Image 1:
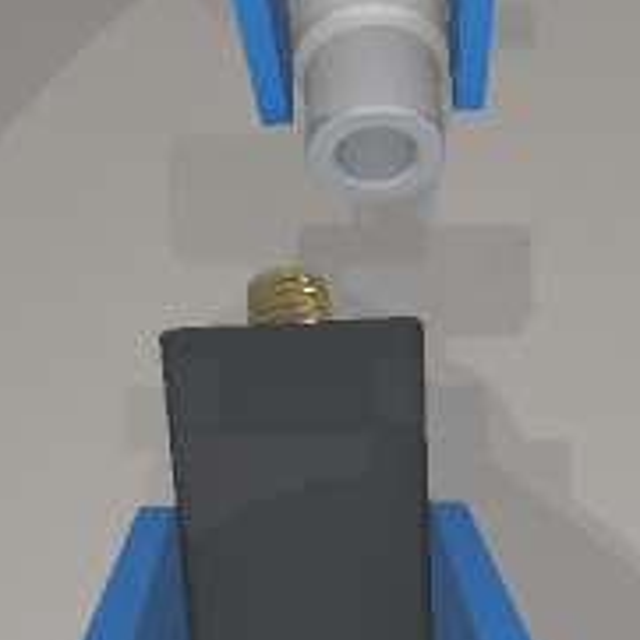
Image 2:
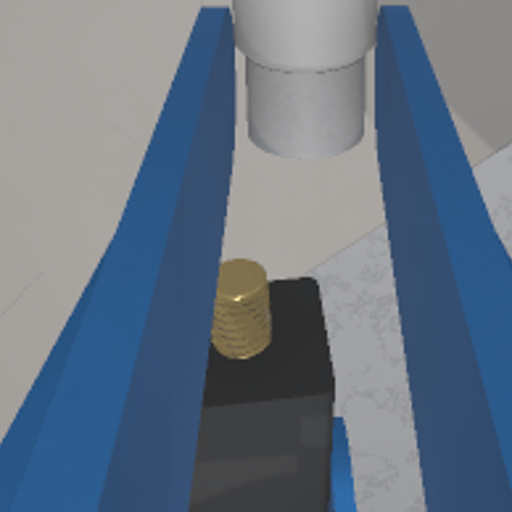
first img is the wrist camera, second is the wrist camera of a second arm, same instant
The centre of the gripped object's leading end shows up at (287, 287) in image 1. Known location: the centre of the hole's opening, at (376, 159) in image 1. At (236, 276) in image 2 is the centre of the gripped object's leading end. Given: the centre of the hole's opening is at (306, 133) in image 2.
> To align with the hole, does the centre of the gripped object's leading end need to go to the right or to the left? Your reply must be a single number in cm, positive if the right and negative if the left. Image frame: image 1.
+1.2

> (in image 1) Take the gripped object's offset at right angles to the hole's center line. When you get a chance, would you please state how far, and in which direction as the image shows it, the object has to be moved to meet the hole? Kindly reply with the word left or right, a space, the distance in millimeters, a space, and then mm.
right 12 mm

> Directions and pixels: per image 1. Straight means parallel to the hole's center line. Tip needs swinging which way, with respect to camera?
Away from the camera.

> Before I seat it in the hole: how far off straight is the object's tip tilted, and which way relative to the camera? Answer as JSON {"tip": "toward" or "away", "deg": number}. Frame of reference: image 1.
{"tip": "toward", "deg": 3}

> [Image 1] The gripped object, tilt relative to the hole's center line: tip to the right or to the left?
Left

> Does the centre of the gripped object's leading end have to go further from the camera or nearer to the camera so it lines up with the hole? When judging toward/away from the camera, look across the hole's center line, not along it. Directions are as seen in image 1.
Further

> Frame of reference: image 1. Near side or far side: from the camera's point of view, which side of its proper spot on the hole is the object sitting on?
Near side
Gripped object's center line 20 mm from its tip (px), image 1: (297, 440)
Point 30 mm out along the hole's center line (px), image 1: (386, 358)
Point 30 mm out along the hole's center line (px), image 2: (307, 293)
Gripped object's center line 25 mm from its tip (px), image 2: (247, 393)
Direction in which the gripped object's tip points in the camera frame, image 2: [-0.04, -0.90, -0.42]
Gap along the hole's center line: 2.3 cm
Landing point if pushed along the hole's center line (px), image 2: (230, 149)
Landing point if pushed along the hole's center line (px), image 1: (284, 137)
